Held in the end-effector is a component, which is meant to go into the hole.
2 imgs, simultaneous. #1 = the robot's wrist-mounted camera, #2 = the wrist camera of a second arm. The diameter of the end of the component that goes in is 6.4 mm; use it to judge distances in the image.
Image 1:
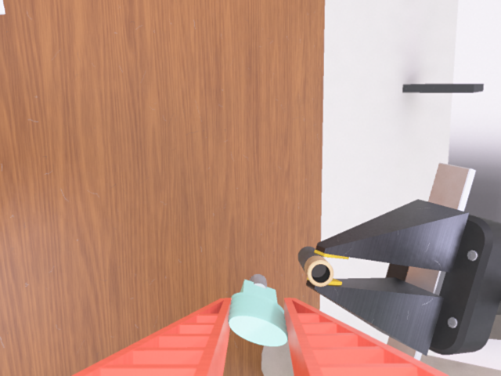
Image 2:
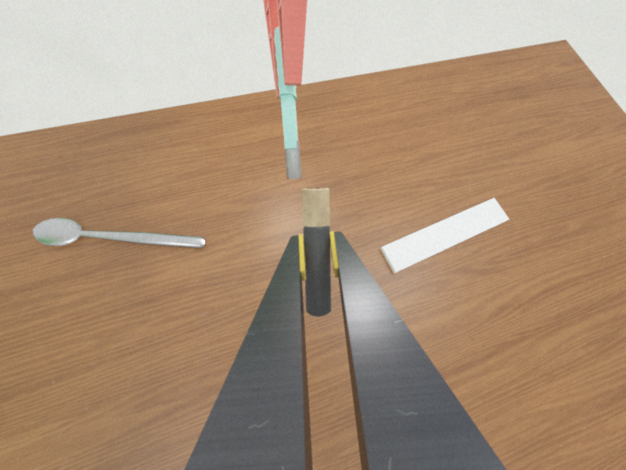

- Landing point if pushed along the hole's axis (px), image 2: (294, 187)
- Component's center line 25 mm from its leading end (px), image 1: (257, 300)
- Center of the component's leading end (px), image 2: (294, 178)
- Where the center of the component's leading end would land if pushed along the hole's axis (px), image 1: (257, 280)
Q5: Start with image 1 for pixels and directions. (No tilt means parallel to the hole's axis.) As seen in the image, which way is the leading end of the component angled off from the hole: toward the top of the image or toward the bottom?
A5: top
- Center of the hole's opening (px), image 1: (320, 273)
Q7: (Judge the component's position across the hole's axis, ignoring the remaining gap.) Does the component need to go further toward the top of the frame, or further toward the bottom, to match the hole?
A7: Further toward the top
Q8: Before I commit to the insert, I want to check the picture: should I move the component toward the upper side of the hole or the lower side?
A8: Move it toward the upper side in the picture.
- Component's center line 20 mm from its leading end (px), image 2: (290, 129)
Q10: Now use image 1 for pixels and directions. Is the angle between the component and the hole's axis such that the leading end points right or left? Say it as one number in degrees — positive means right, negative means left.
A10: 0
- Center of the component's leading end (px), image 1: (257, 282)
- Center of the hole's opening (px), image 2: (315, 188)
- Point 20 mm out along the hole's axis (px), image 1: (328, 283)
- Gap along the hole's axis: 3.7 mm
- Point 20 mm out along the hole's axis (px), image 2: (314, 130)
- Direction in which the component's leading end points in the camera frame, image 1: [0.01, -0.04, 1.00]
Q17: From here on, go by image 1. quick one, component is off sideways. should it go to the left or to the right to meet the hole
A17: to the right
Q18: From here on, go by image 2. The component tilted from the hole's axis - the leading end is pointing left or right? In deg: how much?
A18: 2 degrees right
